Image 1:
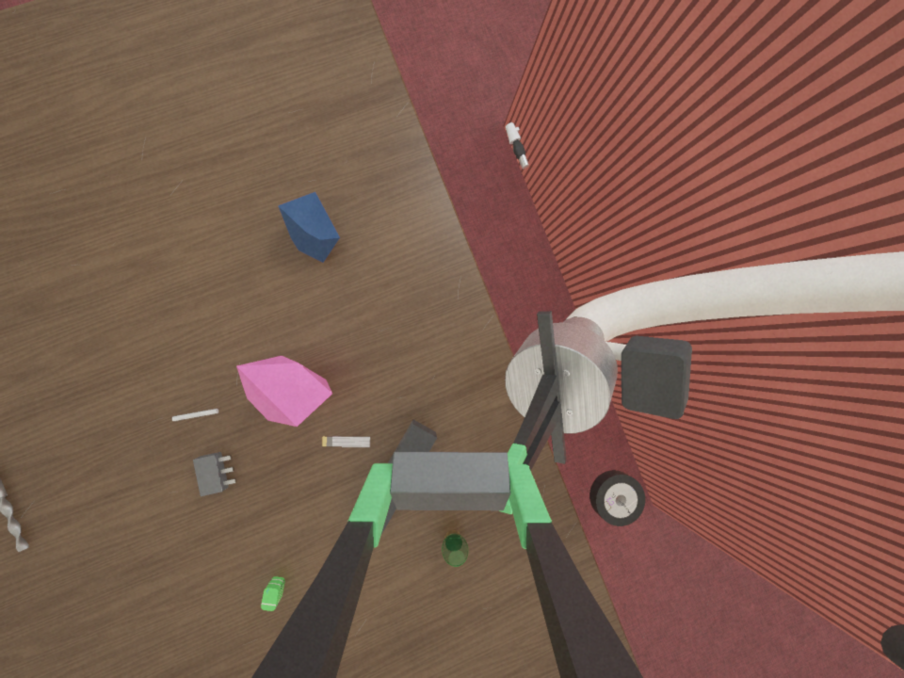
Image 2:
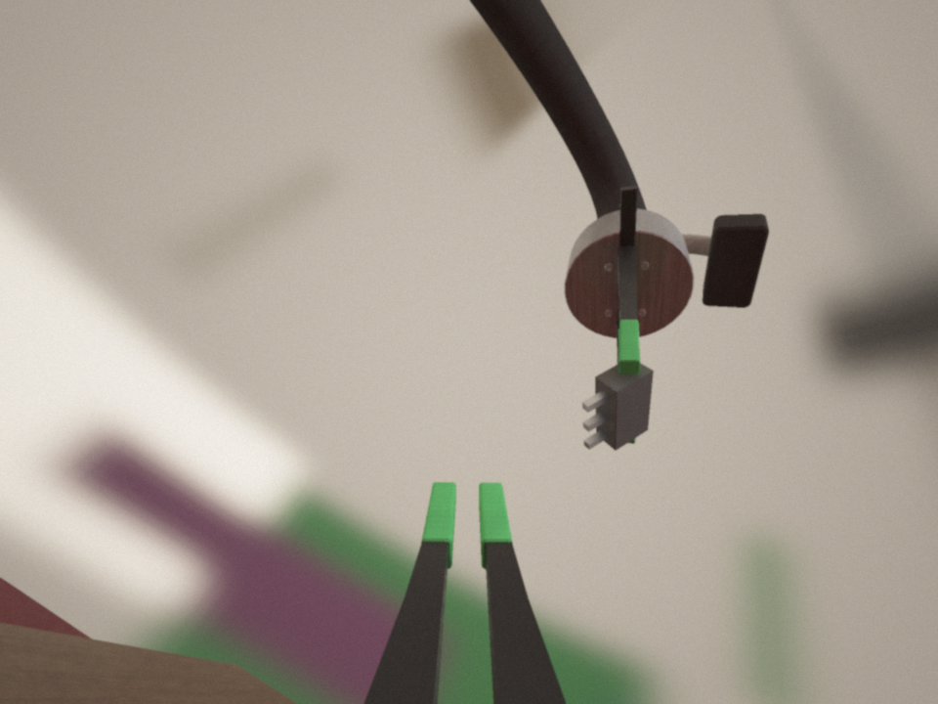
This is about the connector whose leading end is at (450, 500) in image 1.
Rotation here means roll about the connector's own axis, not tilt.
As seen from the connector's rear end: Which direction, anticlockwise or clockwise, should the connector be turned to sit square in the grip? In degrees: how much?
0°
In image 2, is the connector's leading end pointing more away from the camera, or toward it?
Toward
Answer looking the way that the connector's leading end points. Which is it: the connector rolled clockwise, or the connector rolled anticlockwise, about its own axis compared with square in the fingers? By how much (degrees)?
0°
